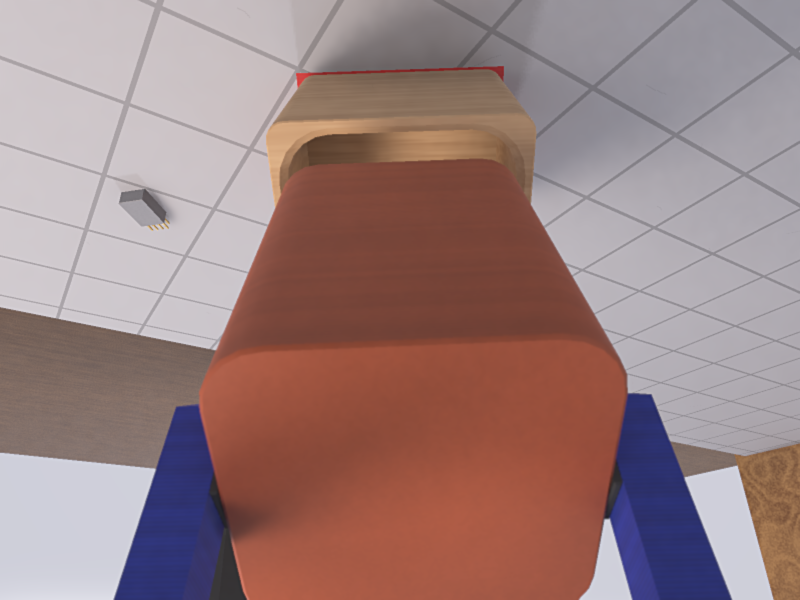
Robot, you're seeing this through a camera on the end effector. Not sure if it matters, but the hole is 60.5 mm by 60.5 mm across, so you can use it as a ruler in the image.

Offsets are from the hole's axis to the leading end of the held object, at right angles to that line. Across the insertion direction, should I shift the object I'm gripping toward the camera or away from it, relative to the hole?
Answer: I should shift it away from the camera.

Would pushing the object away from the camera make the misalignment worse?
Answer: No
